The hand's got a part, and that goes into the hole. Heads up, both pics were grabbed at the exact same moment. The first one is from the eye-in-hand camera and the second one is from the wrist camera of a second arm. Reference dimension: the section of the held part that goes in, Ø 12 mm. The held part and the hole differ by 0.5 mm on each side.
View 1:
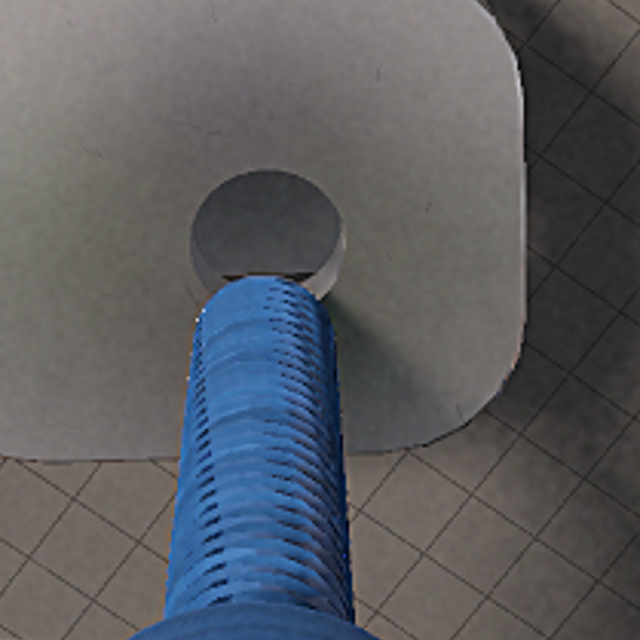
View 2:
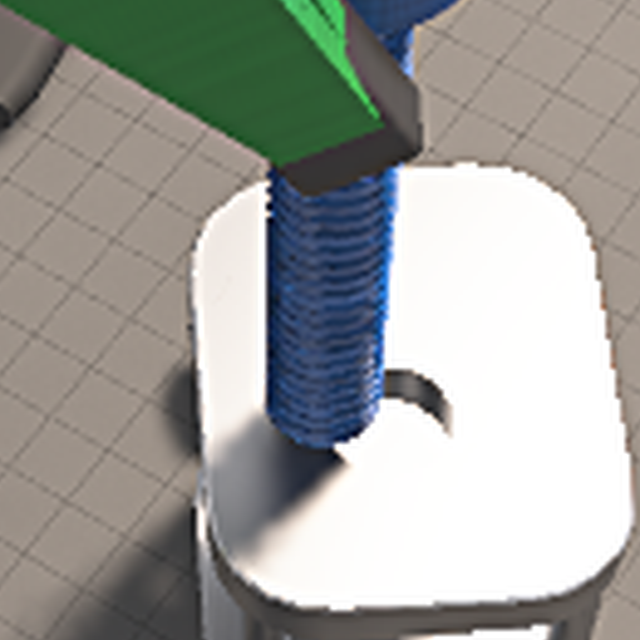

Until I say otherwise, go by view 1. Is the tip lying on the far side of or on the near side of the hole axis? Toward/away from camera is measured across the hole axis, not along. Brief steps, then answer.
View 1: tip at [264, 339], hole at [267, 244]
View 2: tip at [322, 401], hole at [390, 419]
Let g be the gap along the axis, d the offset away from view 1's camera, and s the offset to the right in view 1
s ≈ -0.5 mm
In view 1 it looks 7.8 mm out along the axis: 0.32 g + 0.95 d = 7.8
In view 2 it looks 1.2 mm out along the axis: 0.53 g - 0.15 d - 0.84 s = 1.2
Solving: g = 3.5 mm, d = 7.0 mm
Answer: Far side
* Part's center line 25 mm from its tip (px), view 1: [261, 463]
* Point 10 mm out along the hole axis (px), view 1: [268, 284]
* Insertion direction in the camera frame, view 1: [0.03, -0.24, 0.97]
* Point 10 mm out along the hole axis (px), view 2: [396, 366]
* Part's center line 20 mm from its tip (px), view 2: [328, 285]
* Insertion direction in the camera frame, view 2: [0.00, 0.49, 0.87]
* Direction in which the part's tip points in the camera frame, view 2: [0.00, 0.50, 0.87]
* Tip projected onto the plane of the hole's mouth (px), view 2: [321, 419]
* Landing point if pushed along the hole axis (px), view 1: [263, 324]
